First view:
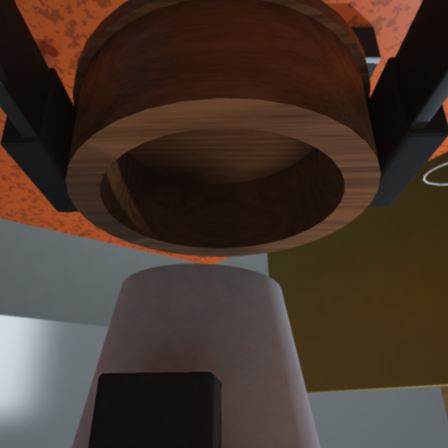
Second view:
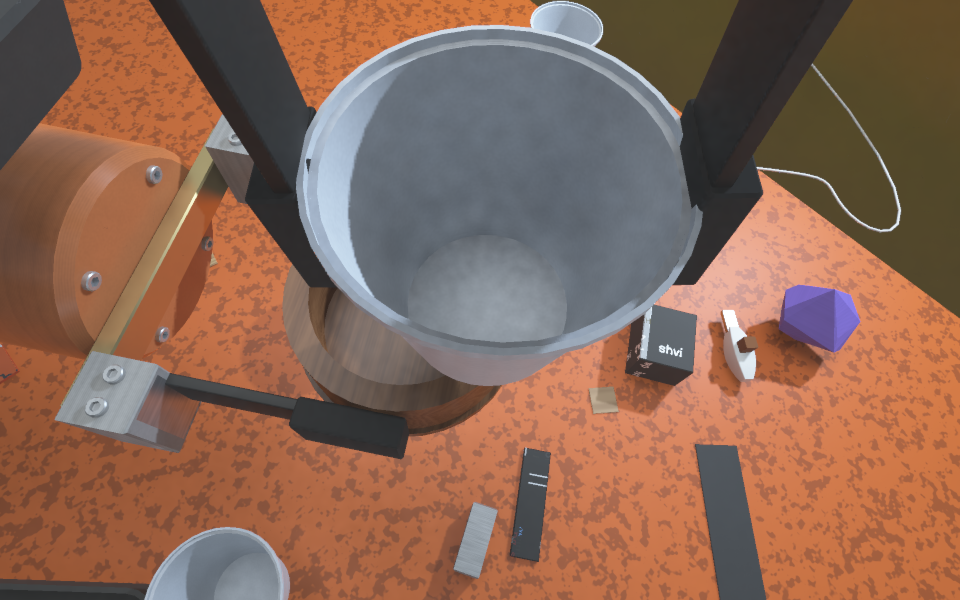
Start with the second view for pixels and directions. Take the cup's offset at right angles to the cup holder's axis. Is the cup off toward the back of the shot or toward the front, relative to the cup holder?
Toward the front
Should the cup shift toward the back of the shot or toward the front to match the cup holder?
Toward the back
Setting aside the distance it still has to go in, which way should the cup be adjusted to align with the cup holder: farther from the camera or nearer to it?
Farther
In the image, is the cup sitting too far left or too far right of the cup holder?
Right
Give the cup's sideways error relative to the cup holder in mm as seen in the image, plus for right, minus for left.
+21 mm
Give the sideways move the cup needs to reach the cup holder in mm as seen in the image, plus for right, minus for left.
-21 mm
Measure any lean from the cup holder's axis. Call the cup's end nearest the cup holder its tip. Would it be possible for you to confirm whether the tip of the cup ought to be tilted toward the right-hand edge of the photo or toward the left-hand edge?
It ought to be tilted toward the left-hand edge.
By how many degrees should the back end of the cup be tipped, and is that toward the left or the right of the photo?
2°, toward the right.
